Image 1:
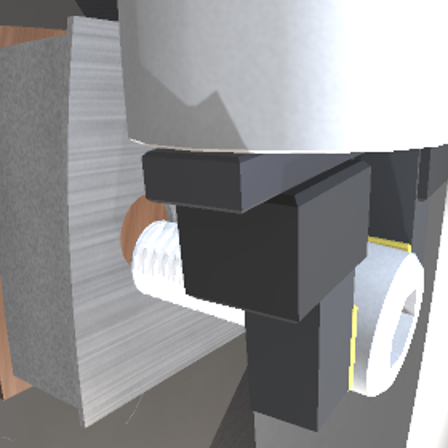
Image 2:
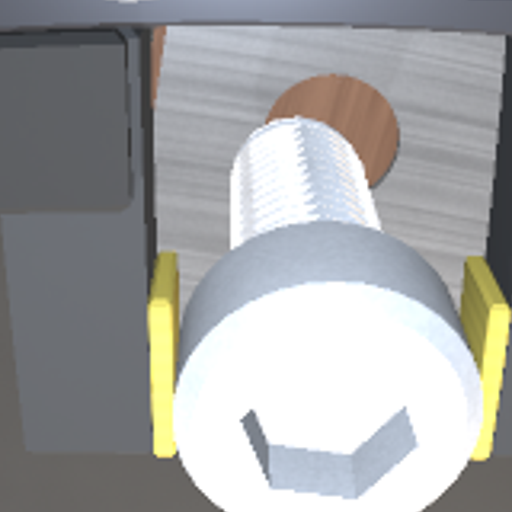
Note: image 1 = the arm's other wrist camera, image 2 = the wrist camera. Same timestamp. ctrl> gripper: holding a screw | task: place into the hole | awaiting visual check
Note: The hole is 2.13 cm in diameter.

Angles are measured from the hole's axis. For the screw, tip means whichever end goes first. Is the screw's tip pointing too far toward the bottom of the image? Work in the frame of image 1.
No
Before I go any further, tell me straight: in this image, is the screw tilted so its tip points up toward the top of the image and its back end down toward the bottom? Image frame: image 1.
Yes
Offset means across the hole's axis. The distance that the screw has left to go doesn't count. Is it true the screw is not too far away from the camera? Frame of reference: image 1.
Yes
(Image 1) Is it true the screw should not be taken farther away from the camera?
No
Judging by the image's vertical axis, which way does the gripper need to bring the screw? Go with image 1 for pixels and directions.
Up
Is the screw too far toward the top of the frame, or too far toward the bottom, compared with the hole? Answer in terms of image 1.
Too far toward the bottom
